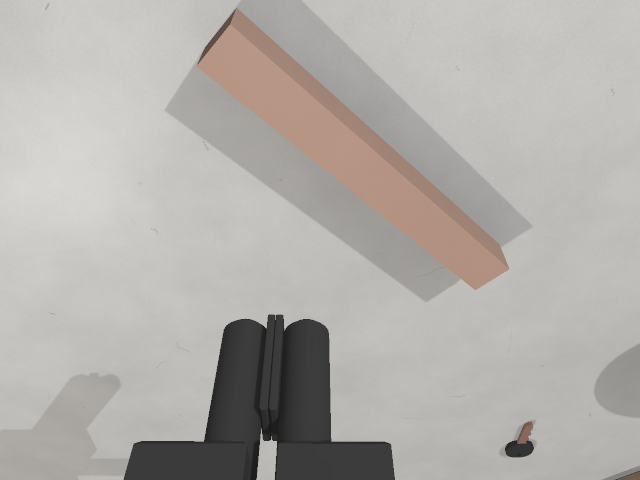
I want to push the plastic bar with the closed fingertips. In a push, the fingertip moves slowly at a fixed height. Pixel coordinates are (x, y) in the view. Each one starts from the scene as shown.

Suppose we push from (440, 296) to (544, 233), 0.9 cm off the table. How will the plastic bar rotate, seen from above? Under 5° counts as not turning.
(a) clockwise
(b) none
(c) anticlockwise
c

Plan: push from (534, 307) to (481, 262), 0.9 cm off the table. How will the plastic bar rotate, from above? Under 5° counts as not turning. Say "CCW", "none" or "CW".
none

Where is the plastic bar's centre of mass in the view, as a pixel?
(374, 170)

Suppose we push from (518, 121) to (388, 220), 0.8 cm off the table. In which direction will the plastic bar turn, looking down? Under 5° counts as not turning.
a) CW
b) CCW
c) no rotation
a

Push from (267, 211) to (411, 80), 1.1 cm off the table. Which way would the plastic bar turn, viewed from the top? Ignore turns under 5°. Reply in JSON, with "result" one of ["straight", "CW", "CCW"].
{"result": "CW"}

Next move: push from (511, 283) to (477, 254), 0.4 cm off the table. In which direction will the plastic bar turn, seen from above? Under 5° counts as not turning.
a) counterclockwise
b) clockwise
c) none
c
